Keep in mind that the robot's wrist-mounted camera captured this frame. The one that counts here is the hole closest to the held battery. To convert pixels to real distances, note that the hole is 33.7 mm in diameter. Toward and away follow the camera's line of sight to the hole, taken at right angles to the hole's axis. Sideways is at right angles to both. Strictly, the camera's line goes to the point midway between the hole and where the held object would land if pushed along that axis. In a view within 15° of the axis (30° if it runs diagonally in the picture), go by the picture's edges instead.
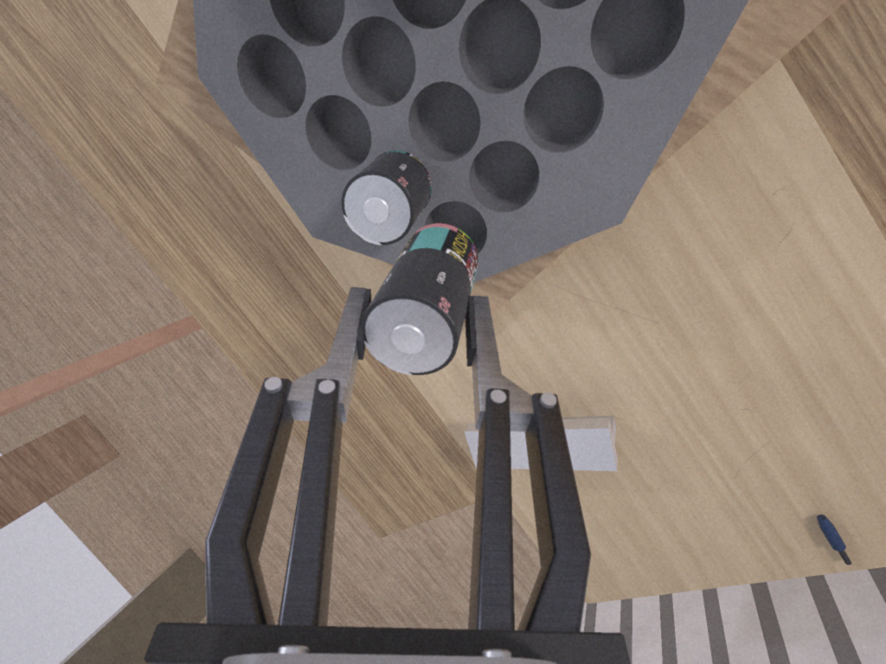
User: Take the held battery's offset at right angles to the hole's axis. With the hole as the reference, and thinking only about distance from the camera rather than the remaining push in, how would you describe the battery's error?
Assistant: Closer to the camera than the target
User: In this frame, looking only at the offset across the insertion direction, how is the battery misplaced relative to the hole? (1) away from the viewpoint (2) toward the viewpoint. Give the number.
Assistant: 2
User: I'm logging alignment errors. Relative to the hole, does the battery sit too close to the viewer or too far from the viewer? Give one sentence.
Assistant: It sits too close to the viewer.
